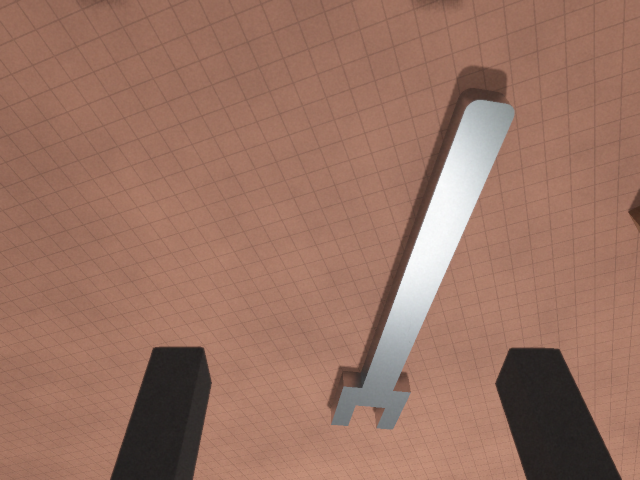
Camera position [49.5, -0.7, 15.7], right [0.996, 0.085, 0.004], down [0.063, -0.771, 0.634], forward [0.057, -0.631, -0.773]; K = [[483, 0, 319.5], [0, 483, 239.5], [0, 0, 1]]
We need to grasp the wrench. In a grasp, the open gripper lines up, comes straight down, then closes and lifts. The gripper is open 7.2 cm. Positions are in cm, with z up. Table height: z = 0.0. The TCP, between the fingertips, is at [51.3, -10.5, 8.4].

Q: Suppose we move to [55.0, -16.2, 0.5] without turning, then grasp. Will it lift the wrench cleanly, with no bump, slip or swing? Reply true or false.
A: true

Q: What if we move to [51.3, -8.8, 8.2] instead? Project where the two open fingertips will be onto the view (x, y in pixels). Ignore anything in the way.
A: [206, 308] and [521, 310]

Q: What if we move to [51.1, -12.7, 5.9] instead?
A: [222, 337] and [449, 337]

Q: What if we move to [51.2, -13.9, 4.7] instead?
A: [230, 334] and [435, 335]

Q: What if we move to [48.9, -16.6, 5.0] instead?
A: [170, 381] and [360, 382]

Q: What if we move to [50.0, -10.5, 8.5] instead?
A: [153, 361] and [448, 362]

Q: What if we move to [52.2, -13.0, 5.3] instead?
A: [258, 331] and [474, 331]

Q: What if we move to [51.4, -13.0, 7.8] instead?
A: [223, 397] and [471, 398]
